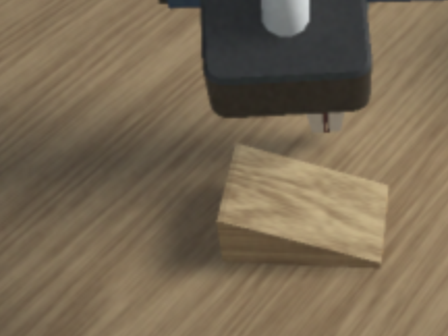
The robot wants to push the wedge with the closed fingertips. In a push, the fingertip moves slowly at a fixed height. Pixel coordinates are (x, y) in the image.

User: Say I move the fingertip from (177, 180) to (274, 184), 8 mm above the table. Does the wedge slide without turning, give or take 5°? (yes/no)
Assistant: no
